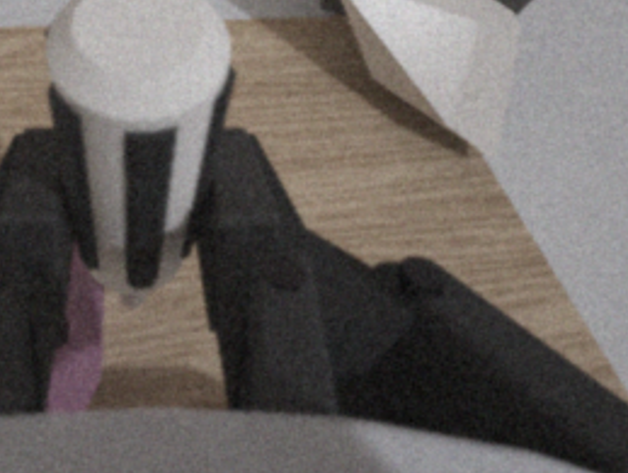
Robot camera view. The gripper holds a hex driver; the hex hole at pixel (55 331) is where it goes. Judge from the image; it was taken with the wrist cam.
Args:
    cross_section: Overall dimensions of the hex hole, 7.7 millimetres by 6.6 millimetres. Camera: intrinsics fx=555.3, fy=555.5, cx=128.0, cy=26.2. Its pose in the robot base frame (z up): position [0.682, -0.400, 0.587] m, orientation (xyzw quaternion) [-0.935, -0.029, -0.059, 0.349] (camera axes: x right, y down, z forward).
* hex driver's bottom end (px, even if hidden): (132, 294)
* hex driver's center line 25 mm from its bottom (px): (133, 258)
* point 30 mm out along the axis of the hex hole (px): (60, 293)
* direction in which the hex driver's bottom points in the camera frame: [0.00, 0.65, 0.76]
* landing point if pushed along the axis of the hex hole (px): (130, 299)
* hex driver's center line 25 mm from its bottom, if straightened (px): (149, 258)
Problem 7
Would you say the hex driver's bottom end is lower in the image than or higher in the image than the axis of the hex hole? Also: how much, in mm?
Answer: 7.4 mm higher
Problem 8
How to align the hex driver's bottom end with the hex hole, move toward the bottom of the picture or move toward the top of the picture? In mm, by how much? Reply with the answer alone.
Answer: 7.4 mm down
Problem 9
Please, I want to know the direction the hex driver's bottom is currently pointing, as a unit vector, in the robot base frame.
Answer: [0.13, 0.00, -0.99]
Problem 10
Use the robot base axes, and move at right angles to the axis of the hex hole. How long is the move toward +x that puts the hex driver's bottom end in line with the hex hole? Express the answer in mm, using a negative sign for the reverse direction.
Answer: -17.4
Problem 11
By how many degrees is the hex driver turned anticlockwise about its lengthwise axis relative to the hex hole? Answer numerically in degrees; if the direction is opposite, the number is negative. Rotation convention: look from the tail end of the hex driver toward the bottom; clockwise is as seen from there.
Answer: 0.0
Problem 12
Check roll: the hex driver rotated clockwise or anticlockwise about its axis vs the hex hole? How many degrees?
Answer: 0.0°
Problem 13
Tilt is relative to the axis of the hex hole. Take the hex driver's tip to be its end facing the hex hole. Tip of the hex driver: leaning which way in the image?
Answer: Right
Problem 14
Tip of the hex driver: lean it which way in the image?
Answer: Left
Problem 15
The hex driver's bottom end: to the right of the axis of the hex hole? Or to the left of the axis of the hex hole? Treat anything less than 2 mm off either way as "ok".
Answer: right
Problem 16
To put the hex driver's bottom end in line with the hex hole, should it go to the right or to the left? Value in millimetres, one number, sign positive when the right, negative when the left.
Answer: -17.4
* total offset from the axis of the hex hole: 19.0 mm
